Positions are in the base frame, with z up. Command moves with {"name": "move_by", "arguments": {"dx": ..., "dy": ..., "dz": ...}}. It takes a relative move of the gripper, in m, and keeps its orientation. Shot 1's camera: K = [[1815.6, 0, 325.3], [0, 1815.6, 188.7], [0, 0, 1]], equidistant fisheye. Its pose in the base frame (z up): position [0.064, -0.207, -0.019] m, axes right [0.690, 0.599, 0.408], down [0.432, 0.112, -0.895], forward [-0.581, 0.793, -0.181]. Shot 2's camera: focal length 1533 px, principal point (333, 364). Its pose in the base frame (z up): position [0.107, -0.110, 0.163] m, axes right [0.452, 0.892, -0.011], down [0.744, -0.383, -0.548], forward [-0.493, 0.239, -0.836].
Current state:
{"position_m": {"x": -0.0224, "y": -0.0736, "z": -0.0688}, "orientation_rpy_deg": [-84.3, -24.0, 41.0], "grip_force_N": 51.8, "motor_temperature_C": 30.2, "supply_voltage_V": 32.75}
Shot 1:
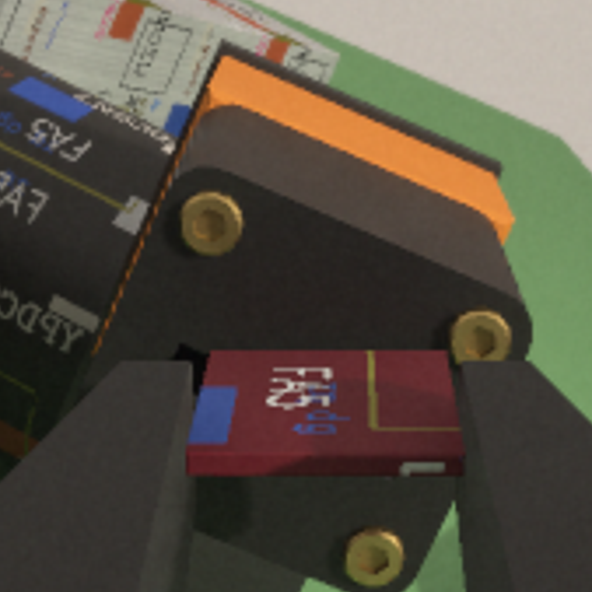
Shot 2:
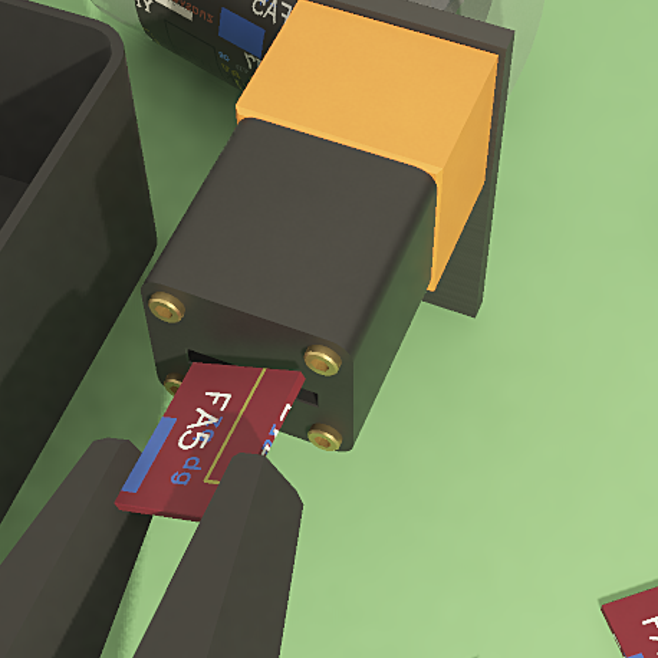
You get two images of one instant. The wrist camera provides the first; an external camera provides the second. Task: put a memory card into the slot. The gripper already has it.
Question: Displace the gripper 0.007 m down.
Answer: {"name": "move_by", "arguments": {"dx": 0.0000, "dy": 0.0000, "dz": -0.0070}}
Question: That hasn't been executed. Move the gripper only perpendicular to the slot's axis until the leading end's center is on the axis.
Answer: {"name": "move_by", "arguments": {"dx": -0.0010, "dy": -0.0009, "dz": -0.0079}}
